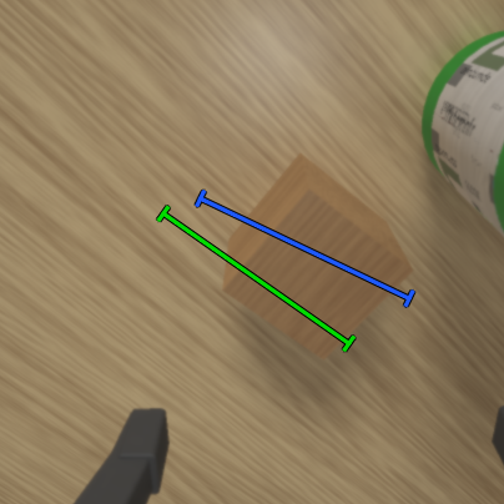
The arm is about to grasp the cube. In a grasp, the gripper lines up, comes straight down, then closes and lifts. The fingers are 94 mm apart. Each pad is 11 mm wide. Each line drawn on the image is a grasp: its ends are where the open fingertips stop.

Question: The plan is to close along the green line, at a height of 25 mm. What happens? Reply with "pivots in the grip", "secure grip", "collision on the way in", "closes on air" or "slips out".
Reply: secure grip
